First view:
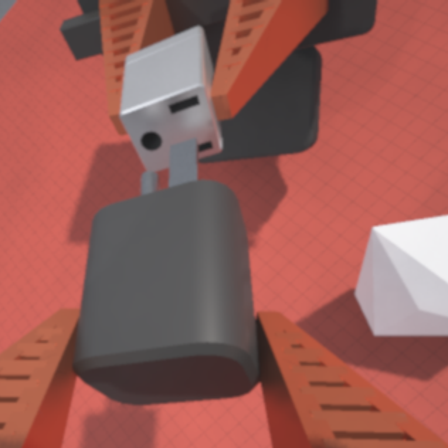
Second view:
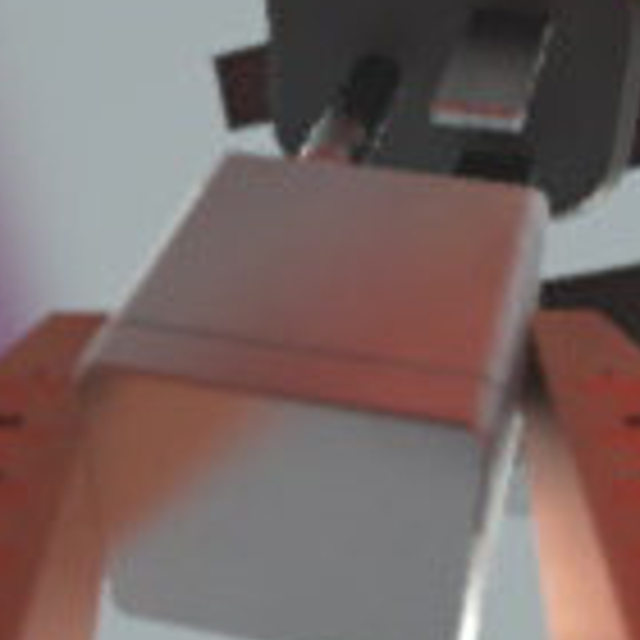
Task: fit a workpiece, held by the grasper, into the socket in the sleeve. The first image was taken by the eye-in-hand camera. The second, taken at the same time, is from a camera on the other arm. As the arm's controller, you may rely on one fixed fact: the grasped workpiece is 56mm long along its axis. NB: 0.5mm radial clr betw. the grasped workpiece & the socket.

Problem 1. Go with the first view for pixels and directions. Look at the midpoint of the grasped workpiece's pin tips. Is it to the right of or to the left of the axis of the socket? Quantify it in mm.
0 mm
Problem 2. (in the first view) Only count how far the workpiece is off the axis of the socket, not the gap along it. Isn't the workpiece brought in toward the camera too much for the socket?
No
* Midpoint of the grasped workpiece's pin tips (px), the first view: (172, 170)
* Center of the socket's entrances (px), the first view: (172, 134)
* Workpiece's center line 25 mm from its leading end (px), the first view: (170, 251)
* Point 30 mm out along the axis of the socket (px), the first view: (171, 225)
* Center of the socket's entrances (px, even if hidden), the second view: (375, 292)
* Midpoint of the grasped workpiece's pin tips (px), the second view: (399, 191)
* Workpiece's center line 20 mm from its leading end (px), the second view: (447, 79)
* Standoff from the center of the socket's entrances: 11 mm
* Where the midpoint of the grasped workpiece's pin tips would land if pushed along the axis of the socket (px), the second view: (366, 268)
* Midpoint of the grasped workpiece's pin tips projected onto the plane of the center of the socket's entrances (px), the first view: (172, 141)
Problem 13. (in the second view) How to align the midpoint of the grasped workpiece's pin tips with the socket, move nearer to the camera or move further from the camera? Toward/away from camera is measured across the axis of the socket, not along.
Further
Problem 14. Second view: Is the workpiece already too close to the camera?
Yes
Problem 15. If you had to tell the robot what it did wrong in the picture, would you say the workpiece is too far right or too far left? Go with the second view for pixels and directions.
I'd say it's too far left.
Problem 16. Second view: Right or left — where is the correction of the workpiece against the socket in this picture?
Right
